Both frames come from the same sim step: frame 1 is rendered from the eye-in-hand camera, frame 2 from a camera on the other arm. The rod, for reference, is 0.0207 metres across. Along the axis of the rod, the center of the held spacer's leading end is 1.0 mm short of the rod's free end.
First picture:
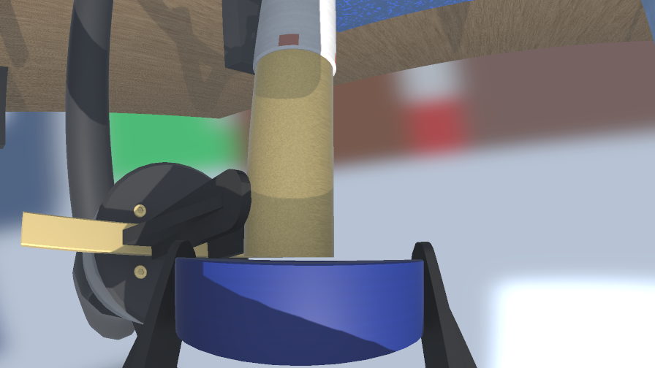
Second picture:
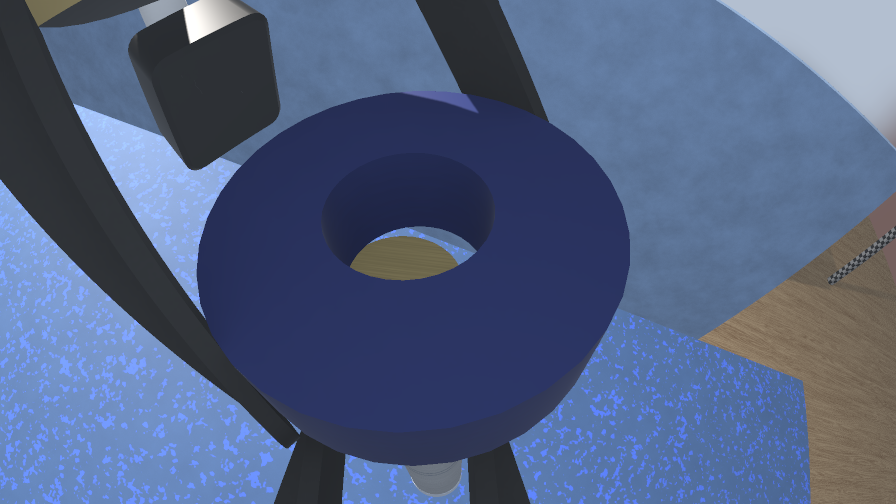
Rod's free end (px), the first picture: (288,257)
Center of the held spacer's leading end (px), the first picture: (299,261)
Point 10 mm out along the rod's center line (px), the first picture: (288,300)
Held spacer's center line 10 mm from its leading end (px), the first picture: (299,303)
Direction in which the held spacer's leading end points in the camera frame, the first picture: [-0.01, -0.98, 0.21]
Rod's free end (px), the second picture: (398,286)
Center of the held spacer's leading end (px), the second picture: (415,280)
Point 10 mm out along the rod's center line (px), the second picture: (390,245)
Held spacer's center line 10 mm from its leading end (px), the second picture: (410,238)
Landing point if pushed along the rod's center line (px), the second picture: (416,284)
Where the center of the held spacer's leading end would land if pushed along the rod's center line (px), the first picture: (299,257)
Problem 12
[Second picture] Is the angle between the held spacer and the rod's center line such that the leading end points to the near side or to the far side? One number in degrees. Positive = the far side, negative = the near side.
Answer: 0
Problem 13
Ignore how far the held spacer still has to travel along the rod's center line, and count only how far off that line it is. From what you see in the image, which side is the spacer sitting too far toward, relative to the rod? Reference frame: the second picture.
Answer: The right
